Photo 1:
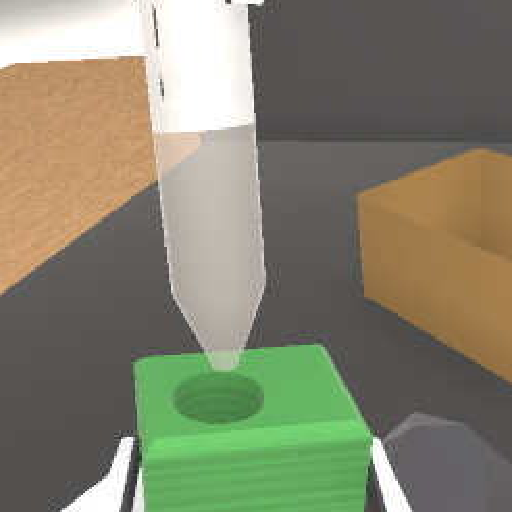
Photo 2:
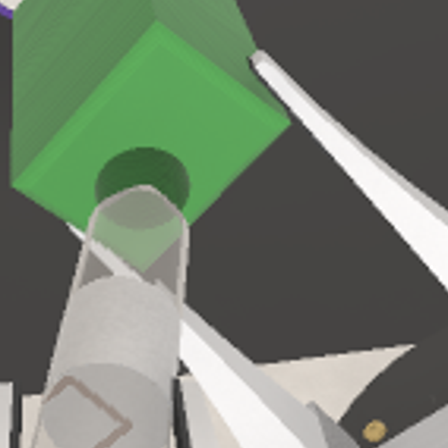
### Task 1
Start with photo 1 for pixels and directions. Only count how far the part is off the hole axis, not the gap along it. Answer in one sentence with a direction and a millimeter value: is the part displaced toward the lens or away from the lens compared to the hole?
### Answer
It is displaced 1 mm away from the lens.
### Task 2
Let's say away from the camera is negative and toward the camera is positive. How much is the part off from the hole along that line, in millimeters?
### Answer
-1 mm
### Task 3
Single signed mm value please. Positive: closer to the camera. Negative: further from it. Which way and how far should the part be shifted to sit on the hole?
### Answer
1
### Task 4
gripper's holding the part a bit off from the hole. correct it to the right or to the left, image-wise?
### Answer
to the left
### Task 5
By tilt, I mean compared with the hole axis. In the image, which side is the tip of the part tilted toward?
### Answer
Right
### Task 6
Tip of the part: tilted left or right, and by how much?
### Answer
Right by 5°
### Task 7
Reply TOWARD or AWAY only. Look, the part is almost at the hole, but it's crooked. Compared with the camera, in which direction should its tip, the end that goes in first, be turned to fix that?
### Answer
AWAY
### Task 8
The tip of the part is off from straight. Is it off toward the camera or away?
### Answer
toward
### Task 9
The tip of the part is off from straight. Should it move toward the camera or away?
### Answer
away
